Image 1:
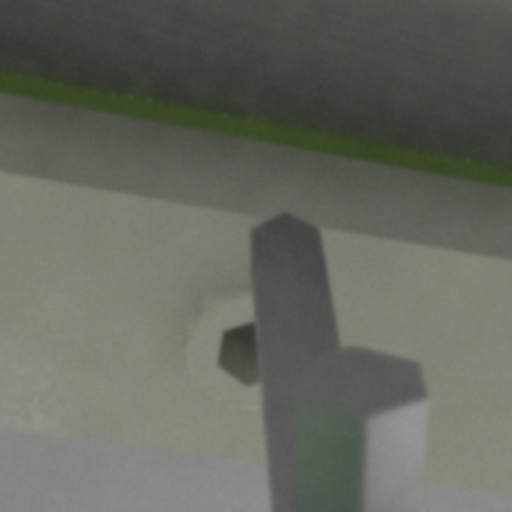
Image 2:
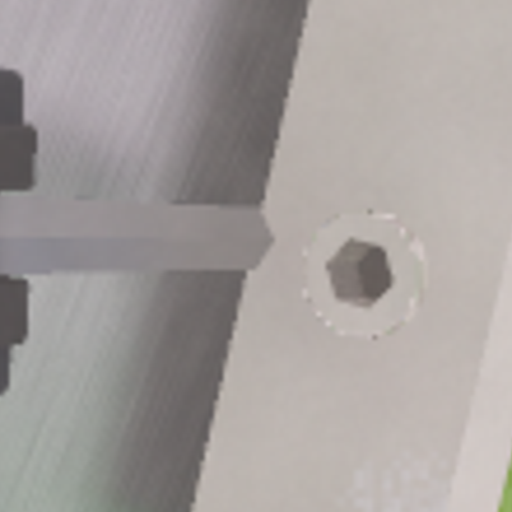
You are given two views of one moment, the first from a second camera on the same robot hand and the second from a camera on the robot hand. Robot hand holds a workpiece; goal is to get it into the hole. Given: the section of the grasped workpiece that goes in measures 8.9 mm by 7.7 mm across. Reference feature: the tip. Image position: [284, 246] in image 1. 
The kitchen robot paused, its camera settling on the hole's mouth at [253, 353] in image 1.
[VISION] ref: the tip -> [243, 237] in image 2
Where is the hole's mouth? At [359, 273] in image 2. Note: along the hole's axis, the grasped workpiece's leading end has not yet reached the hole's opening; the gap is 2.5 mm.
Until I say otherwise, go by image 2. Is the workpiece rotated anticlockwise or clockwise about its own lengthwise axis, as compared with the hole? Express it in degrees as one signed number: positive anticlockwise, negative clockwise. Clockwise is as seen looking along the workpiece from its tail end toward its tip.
10
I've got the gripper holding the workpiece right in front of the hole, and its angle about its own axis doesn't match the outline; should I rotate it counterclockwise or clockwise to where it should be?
Rotate it 10° clockwise.
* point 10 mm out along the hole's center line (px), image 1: [257, 396]
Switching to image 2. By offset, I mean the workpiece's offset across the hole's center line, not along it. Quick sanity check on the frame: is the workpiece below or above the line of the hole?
Above
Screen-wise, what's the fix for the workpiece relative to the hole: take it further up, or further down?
Take it further down on the screen.
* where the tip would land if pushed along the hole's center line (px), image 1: [283, 237]
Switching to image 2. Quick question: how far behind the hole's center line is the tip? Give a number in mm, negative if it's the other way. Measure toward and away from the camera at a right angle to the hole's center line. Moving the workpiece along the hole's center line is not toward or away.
14.4
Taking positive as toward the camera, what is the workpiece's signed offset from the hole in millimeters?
-14.4 mm
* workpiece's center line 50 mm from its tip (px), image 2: [46, 234]
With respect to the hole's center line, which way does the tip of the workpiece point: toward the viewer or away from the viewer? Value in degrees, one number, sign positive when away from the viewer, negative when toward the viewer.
0
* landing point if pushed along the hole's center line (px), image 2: [251, 237]
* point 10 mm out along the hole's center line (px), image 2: [329, 274]
